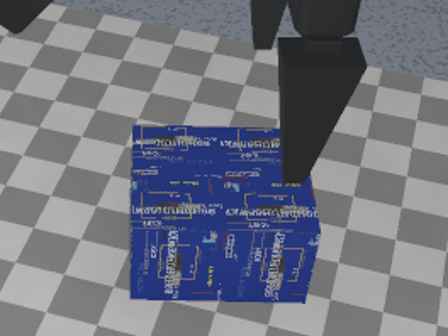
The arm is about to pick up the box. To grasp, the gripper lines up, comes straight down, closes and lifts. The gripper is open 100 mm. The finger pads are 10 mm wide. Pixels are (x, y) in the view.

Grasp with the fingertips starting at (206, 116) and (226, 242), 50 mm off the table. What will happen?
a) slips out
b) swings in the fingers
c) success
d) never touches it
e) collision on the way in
c
